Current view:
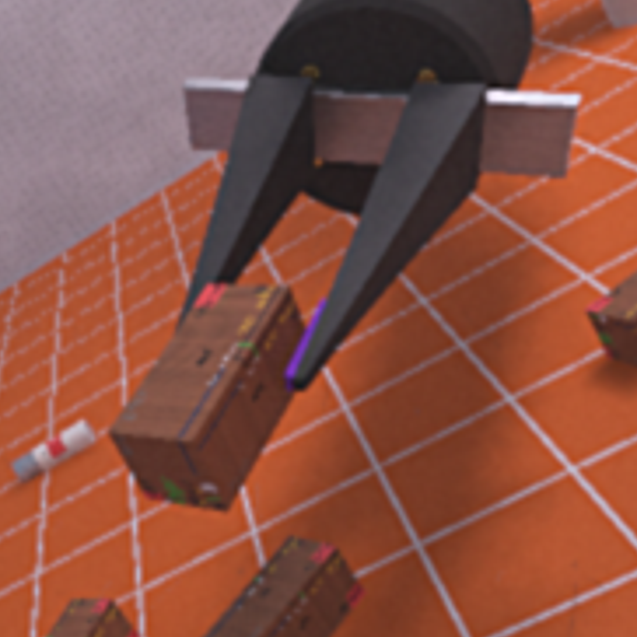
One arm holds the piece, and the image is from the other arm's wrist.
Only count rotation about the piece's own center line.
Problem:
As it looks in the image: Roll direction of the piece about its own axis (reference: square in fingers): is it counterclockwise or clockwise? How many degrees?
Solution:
15° counterclockwise
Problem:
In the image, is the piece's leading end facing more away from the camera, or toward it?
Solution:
Toward
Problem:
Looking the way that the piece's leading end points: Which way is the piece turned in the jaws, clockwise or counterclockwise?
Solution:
Clockwise
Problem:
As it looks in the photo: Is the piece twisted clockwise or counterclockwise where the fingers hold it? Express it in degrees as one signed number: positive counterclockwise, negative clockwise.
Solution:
15
